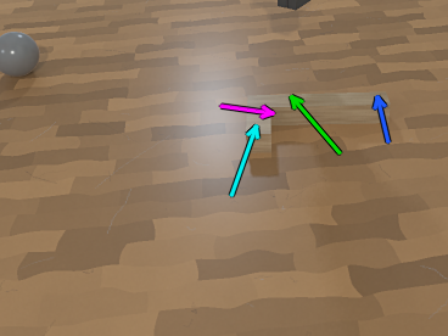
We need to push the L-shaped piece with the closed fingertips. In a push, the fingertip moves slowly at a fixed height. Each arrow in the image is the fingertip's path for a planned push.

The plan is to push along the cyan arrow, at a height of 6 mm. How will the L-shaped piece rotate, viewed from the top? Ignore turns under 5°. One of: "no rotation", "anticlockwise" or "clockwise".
clockwise
